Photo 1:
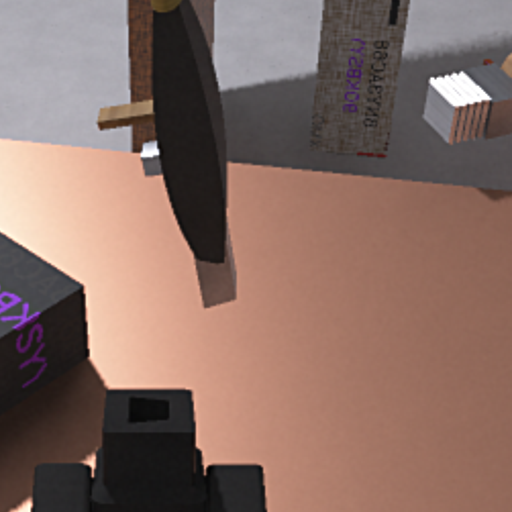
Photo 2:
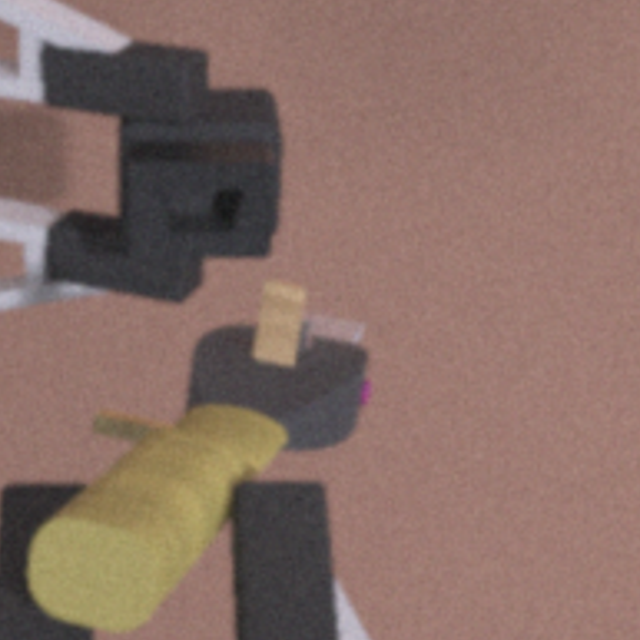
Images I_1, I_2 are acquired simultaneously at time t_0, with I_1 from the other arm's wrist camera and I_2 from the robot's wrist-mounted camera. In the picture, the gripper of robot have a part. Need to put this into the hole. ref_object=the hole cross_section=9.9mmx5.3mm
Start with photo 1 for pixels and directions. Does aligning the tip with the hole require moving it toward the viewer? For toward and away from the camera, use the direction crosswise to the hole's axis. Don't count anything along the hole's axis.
Yes
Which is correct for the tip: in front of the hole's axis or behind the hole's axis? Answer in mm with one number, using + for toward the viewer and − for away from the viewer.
-14
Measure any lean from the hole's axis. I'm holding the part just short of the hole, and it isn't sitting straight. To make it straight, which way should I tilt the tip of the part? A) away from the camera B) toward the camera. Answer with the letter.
B
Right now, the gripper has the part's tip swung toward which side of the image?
Right
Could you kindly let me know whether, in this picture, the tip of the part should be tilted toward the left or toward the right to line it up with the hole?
The tip should be tilted toward the left.
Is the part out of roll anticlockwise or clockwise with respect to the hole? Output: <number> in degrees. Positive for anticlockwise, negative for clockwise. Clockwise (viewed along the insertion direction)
-5
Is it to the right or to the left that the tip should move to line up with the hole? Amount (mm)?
9 mm left
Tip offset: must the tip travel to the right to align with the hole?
No
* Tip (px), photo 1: x=220, y=290
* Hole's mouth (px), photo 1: x=149, y=409
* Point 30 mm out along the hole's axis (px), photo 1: x=149, y=170
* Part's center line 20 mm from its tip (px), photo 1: x=196, y=153
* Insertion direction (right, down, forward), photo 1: [-0.01, 0.92, 0.40]
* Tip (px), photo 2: x=325, y=334
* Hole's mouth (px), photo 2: x=201, y=210
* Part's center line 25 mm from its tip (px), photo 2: x=272, y=389
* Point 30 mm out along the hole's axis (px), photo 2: x=208, y=321
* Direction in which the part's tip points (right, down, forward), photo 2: [0.31, -0.29, 0.91]
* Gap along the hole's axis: 12 mm
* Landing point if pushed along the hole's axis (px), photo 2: x=316, y=290
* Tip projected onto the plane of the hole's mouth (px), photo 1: x=218, y=376
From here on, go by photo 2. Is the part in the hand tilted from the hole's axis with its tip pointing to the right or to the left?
Right
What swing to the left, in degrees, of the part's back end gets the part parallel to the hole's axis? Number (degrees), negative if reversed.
-15
